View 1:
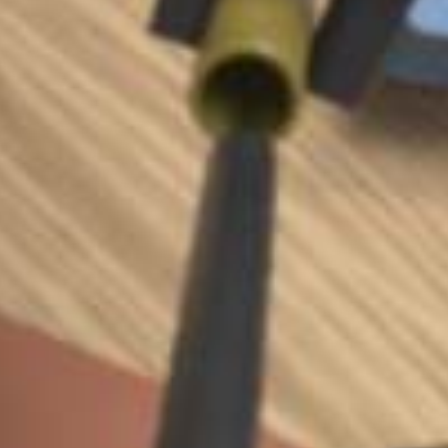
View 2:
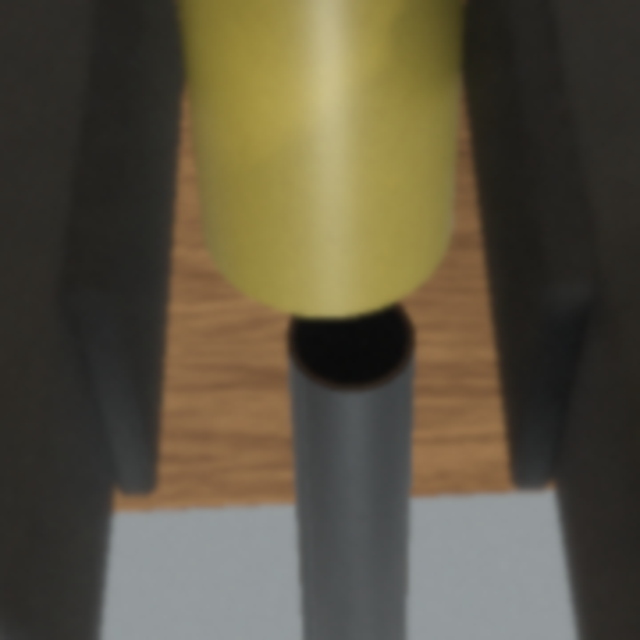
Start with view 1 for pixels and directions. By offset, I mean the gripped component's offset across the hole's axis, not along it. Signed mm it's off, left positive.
-0.7 mm
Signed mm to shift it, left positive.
0.7 mm
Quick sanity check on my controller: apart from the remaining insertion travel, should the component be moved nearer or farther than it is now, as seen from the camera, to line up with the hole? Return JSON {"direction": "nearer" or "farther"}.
{"direction": "nearer"}
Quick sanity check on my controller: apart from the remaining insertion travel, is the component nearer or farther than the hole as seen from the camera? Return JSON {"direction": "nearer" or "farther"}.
{"direction": "farther"}
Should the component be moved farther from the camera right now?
No
